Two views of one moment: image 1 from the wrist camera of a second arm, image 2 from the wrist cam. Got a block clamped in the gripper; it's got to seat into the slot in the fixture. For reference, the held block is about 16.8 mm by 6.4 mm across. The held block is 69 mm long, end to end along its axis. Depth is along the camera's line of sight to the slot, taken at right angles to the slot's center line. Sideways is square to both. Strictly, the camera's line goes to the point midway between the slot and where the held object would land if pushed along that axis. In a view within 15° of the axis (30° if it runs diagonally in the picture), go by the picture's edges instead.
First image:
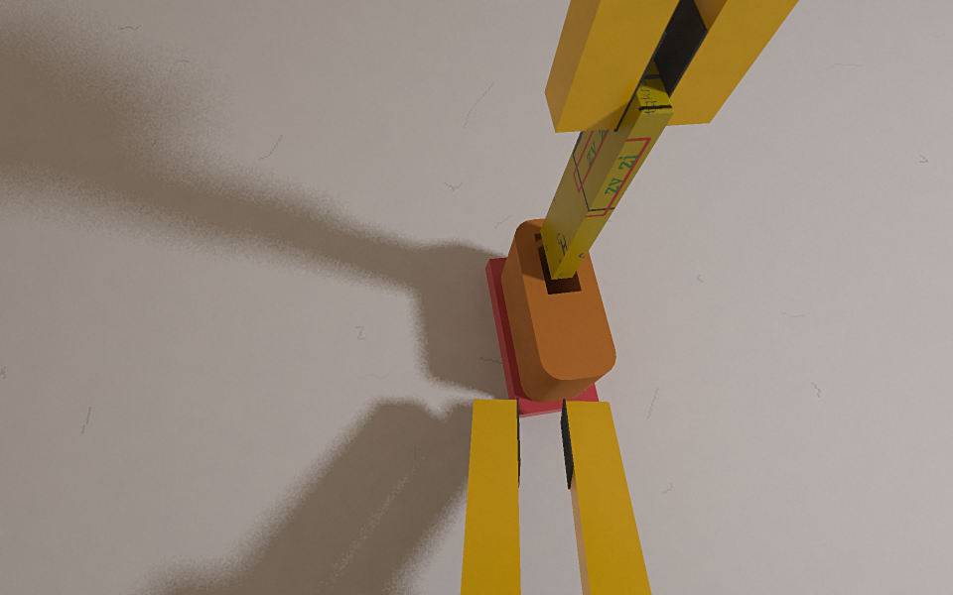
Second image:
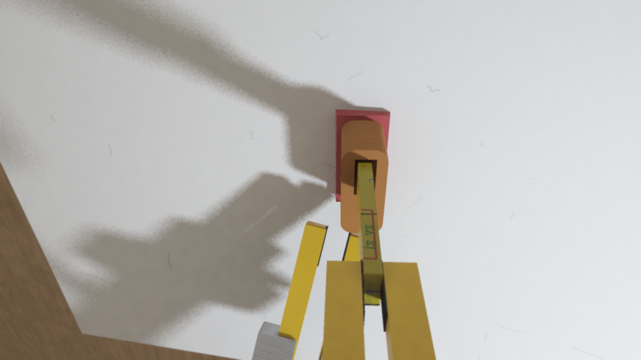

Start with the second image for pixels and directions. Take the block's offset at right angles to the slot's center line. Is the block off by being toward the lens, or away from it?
Toward the lens, 1.8 mm.
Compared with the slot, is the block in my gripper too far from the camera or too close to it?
It's too close to the camera.
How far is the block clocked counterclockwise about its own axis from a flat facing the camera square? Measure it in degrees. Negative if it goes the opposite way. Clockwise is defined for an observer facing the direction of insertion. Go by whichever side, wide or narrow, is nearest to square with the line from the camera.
-6
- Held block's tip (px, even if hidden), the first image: [555, 254]
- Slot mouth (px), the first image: [557, 261]
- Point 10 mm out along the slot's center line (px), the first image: [565, 246]
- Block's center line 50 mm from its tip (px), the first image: [610, 145]
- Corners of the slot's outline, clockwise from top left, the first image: [534, 233], [566, 230], [581, 291], [548, 294]
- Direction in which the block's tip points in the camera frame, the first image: [-0.09, 0.39, 0.91]
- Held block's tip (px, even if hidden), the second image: [364, 177]
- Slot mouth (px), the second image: [365, 177]
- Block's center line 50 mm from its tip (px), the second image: [369, 251]
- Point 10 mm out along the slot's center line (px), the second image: [366, 189]
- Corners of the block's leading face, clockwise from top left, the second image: [358, 163], [370, 163], [368, 190], [357, 190]
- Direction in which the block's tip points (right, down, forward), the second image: [0.05, -0.58, 0.82]
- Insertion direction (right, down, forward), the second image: [0.05, -0.58, 0.82]
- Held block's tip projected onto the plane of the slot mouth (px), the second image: [363, 174]
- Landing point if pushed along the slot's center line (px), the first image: [554, 257]
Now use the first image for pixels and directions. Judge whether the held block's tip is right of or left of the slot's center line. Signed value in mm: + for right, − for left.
-1.6
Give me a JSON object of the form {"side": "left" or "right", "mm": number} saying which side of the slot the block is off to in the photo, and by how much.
{"side": "left", "mm": 1.6}
